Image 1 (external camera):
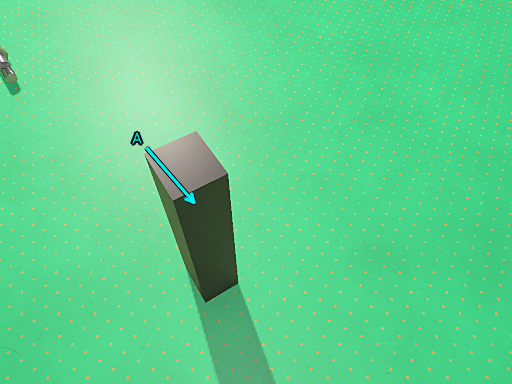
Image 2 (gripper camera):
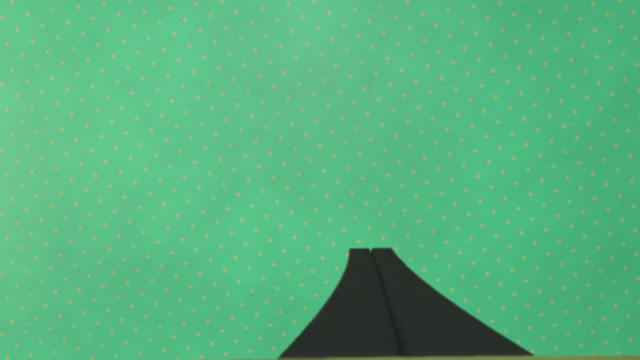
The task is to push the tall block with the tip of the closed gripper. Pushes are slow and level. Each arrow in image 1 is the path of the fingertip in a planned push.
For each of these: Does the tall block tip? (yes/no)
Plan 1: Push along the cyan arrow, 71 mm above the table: yes
